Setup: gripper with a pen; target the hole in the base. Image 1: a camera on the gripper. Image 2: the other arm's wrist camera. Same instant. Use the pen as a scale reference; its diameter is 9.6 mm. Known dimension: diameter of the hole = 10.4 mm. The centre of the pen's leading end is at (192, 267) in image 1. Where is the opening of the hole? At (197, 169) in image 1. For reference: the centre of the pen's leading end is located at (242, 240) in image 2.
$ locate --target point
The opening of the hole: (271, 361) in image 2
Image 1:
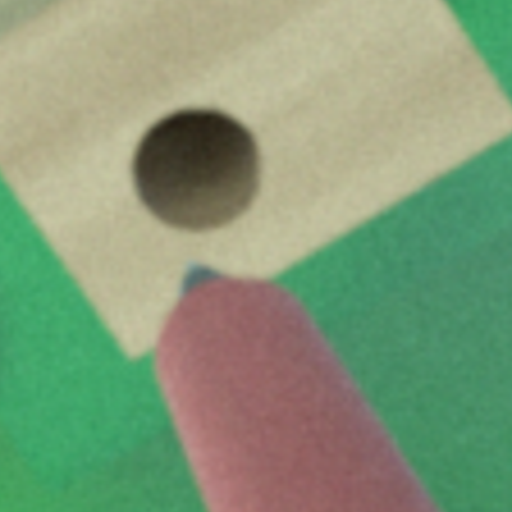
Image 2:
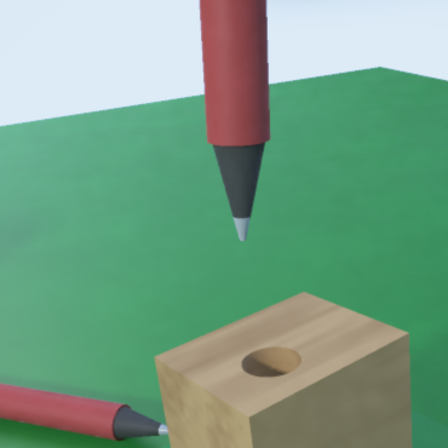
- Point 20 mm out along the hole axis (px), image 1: (224, 255)
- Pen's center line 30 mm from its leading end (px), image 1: (289, 455)
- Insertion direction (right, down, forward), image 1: [0.09, -0.21, 0.97]
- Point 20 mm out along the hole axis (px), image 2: (259, 252)
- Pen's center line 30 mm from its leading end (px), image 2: (234, 40)
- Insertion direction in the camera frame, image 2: [0.11, 0.91, 0.40]
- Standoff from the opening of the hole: 22.4 mm
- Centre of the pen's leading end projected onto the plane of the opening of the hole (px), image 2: (257, 363)
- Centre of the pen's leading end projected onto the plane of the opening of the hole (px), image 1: (167, 169)
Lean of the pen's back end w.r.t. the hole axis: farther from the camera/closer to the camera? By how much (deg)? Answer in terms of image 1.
0°
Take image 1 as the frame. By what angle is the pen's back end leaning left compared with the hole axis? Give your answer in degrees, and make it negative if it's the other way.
-5
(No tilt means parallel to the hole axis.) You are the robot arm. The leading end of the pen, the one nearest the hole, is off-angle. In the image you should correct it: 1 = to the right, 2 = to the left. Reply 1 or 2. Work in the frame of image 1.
1
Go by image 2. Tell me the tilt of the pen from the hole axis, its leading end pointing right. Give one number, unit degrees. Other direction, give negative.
-4
